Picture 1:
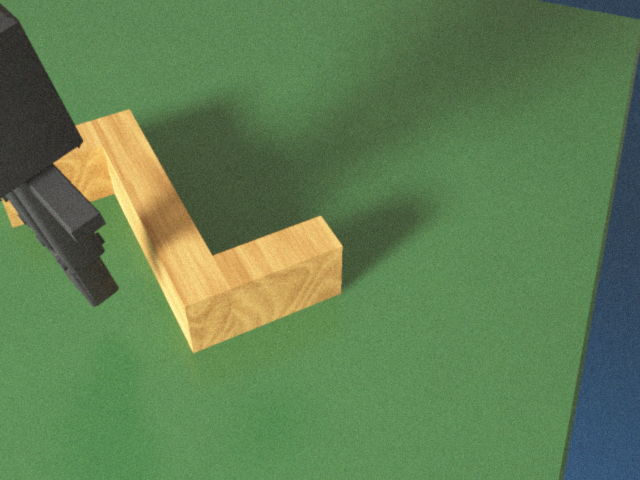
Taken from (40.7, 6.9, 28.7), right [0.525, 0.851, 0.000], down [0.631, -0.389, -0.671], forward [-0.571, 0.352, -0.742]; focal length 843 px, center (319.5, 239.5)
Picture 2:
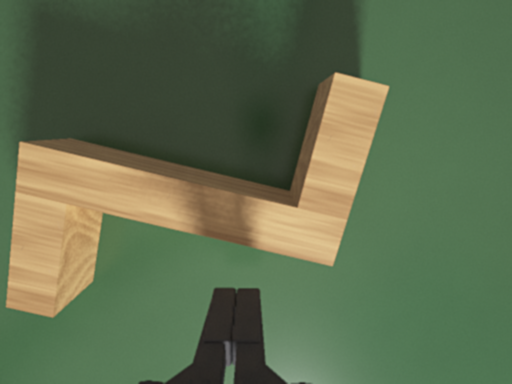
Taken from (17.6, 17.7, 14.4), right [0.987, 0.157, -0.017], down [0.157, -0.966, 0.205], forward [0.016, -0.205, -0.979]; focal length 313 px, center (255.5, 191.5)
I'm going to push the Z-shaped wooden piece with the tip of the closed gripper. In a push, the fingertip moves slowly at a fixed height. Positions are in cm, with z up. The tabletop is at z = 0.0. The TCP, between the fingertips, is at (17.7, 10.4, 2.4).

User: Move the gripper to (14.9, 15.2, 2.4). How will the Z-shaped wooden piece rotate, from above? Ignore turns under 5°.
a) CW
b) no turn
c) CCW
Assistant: c
